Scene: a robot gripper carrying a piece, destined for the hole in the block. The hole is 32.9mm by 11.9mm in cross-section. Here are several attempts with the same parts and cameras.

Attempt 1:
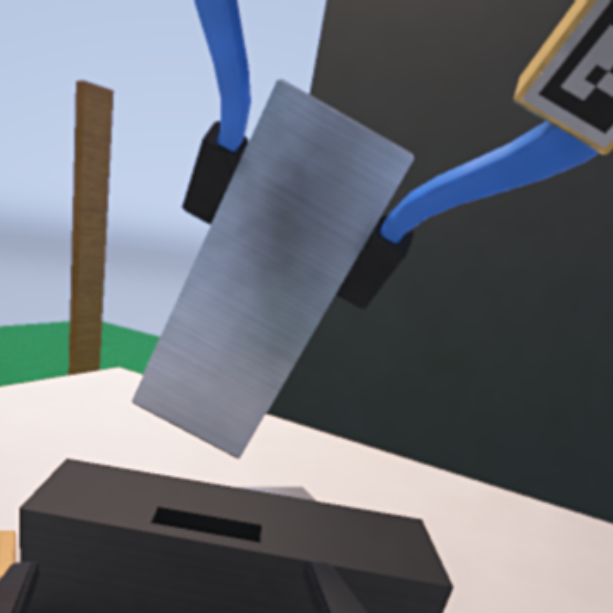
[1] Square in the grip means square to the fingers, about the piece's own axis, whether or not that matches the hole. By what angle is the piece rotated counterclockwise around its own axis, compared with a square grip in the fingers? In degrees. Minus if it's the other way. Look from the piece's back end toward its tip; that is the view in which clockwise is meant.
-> 0

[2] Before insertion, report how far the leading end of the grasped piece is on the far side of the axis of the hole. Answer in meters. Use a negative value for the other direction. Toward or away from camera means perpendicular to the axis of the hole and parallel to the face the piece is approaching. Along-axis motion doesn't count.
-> -0.014

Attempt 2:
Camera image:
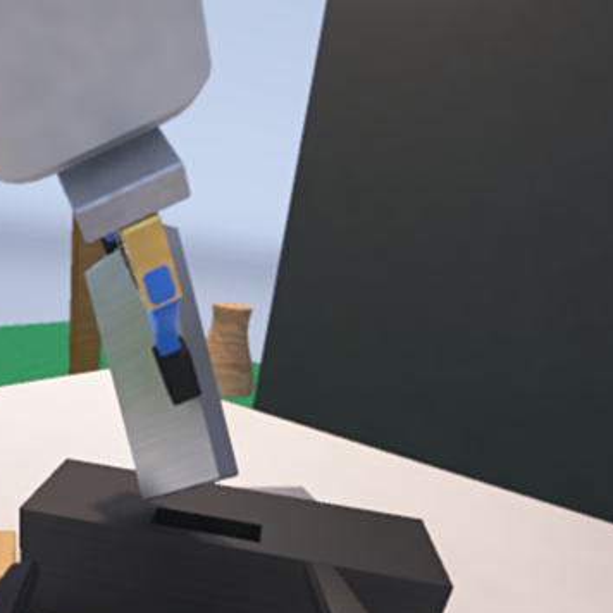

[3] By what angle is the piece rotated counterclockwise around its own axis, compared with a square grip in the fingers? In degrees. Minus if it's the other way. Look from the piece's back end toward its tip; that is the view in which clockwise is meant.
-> +35

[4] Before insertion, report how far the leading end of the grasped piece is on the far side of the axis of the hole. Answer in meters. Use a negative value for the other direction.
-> -0.001

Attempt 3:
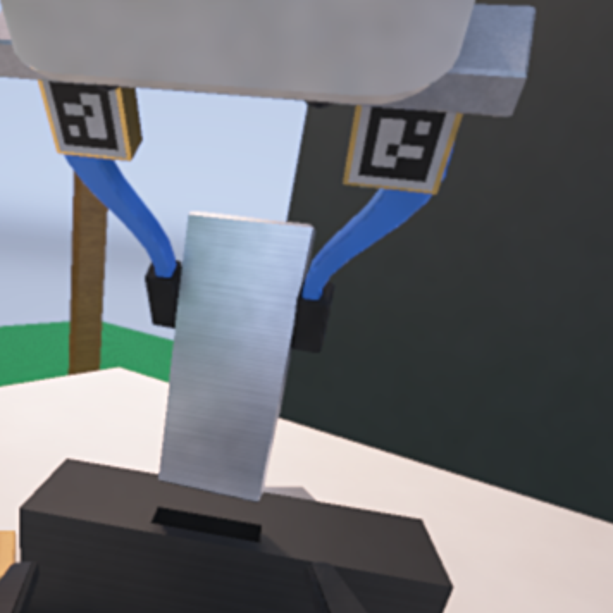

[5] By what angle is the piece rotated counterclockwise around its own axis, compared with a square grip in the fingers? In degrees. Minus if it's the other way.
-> 0

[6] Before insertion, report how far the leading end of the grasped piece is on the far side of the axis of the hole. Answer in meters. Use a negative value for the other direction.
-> +0.002

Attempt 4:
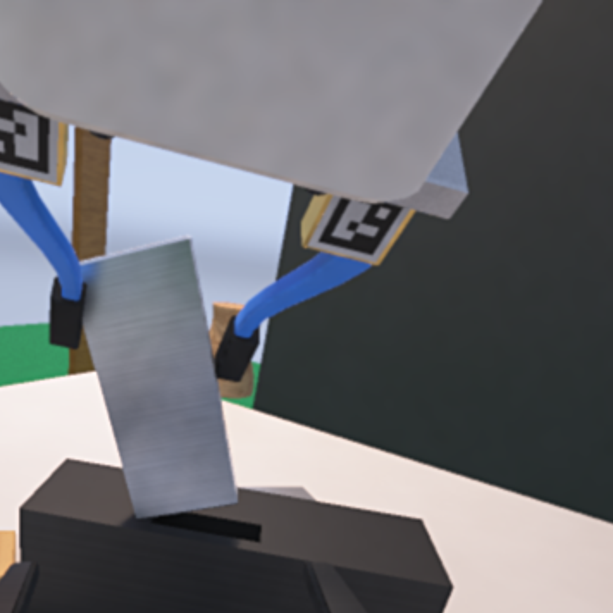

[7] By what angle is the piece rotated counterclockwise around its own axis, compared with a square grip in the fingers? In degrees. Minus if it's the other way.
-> -10

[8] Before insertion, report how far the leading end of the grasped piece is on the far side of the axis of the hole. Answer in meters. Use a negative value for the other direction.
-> 0.000

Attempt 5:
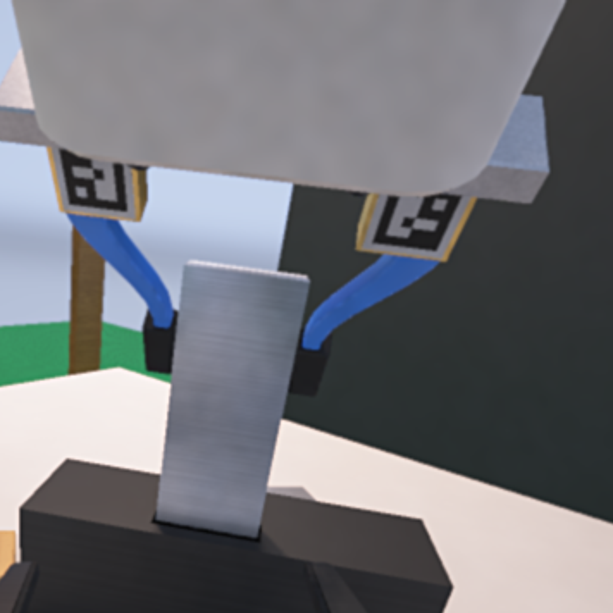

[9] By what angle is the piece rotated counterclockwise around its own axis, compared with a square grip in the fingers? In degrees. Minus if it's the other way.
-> 0

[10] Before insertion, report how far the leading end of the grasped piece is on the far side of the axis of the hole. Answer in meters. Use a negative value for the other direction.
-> 0.000

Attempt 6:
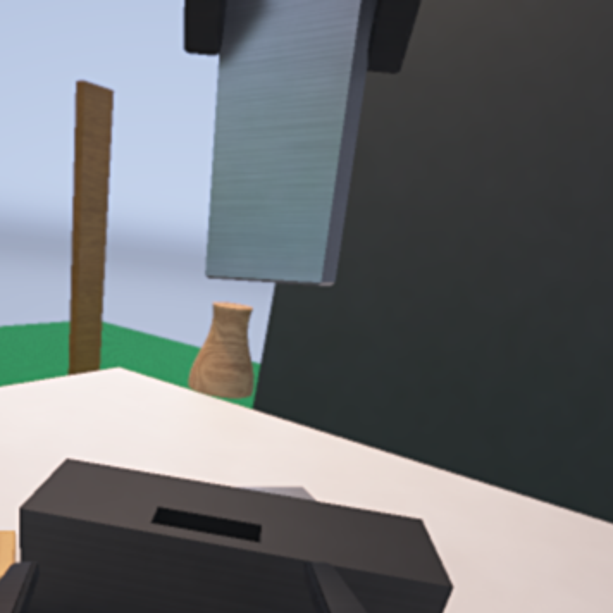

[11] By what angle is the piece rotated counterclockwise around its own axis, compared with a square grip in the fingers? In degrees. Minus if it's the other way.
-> -24

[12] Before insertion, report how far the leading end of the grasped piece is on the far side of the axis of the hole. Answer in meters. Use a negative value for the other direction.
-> -0.001

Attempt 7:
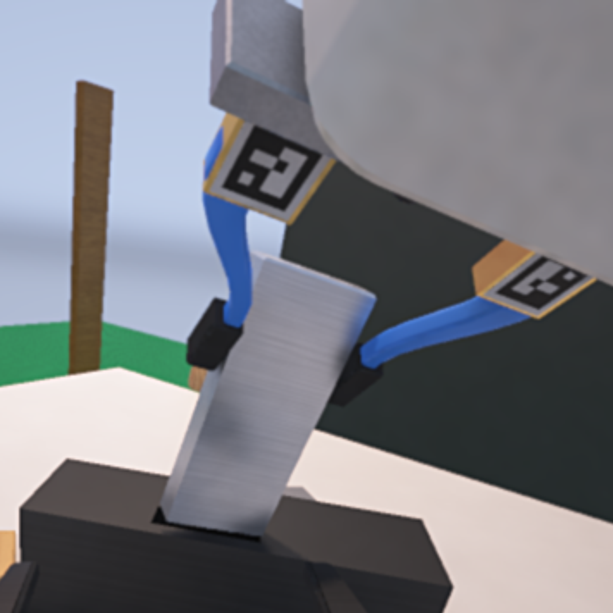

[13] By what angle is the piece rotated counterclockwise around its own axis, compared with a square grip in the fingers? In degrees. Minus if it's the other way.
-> +2

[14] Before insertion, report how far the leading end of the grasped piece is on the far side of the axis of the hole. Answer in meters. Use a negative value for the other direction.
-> -0.004

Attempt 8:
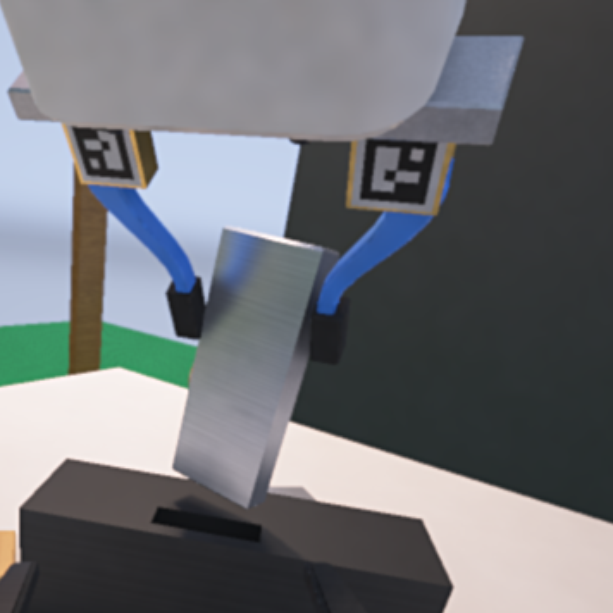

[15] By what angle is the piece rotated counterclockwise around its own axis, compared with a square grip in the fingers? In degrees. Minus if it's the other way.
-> -17

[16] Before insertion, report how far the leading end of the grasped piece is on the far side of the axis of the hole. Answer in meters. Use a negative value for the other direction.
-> +0.011
